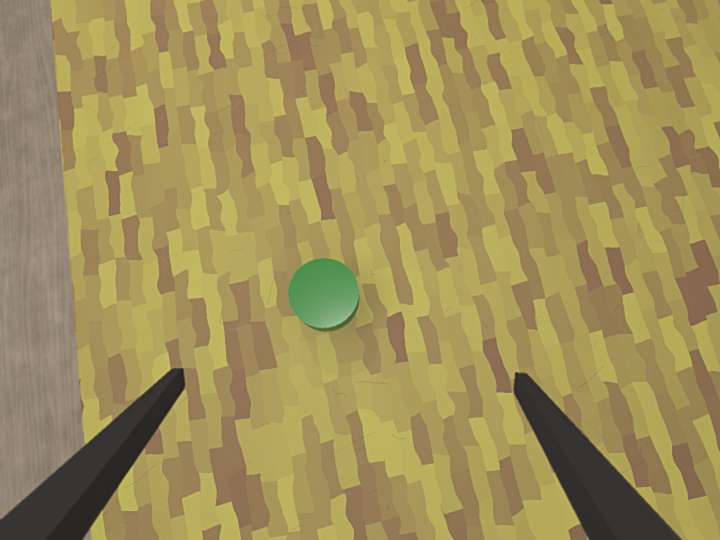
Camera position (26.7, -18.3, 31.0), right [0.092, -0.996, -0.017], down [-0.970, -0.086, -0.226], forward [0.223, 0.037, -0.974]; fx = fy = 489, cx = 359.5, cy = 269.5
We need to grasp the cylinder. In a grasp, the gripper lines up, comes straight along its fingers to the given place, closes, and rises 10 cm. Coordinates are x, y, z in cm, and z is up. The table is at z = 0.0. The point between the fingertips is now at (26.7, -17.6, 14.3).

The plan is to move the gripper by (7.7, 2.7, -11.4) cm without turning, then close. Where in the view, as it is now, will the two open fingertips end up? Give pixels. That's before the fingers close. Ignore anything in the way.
(231, 243) and (414, 245)

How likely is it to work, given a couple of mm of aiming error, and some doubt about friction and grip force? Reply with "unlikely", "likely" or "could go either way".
unlikely
